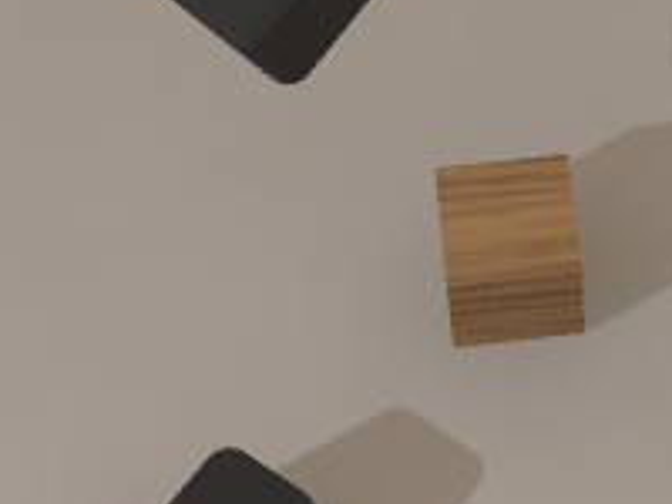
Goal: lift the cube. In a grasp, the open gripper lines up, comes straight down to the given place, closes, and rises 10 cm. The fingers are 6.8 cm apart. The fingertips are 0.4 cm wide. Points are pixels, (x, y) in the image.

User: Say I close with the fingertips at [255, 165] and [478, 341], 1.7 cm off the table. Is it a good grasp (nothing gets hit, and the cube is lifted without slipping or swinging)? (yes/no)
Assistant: no
